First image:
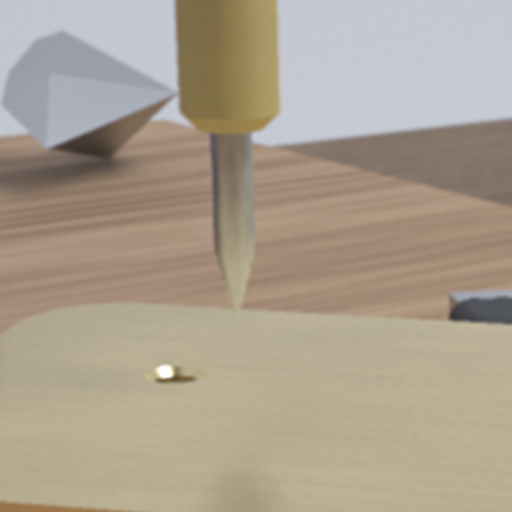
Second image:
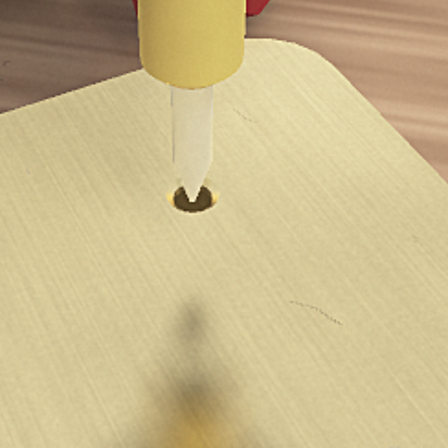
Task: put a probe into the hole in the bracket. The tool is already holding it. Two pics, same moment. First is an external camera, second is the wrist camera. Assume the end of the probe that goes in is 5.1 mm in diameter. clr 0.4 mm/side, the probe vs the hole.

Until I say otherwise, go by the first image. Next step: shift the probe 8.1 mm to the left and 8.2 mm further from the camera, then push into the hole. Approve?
Yes. It's already straight, so go ahead.
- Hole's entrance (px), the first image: [175, 374]
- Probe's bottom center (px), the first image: [236, 311]
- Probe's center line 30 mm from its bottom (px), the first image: [228, 67]
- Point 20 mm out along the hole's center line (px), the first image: [168, 223]
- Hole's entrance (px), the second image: [192, 193]
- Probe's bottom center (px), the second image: [192, 200]
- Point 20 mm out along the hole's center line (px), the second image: [192, 90]
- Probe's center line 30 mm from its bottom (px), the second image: [191, 17]
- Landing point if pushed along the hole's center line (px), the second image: [192, 251]
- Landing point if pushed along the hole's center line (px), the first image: [239, 390]
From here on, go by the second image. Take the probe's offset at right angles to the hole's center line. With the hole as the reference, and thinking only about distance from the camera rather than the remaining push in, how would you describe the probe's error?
Closer to the camera than the target
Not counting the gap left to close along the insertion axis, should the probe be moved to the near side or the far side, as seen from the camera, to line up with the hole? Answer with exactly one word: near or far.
far
